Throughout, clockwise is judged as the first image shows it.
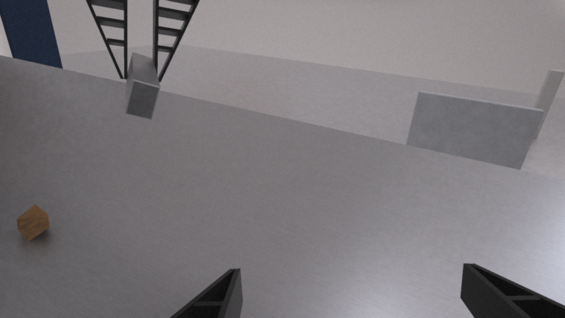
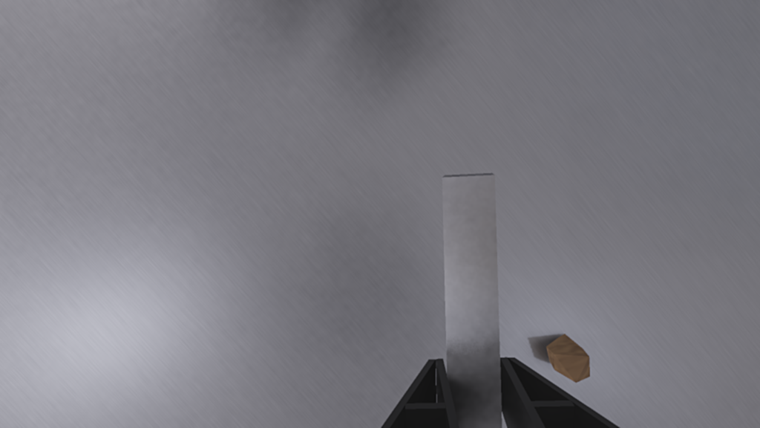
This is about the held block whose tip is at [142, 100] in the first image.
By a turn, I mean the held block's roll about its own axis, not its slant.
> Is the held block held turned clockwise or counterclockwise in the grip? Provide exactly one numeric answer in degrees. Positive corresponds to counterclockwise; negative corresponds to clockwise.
-11

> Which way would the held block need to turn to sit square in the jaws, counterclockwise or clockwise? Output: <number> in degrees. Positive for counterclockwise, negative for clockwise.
+11
